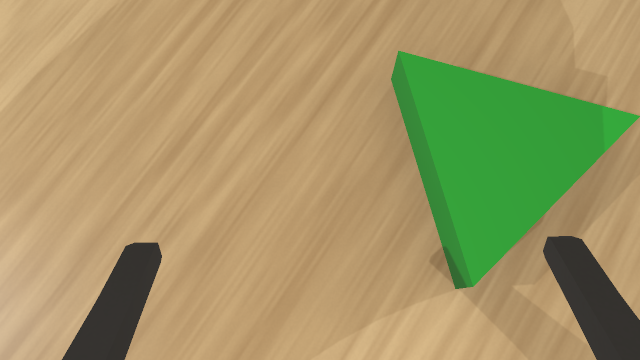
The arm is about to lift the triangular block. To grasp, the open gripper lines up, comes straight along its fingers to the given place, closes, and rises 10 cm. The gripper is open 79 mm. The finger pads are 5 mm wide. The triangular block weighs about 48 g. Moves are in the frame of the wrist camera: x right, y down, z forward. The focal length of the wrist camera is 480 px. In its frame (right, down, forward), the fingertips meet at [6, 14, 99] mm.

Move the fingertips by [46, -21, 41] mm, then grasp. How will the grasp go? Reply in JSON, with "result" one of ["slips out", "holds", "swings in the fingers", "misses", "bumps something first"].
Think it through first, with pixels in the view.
Open fingertips: [365, 156] and [639, 151]
Their height above the table: 28 mm
Way in: clear.
Between the pads: nothing. They close 7 mm to the side of it.
Answer: {"result": "misses"}
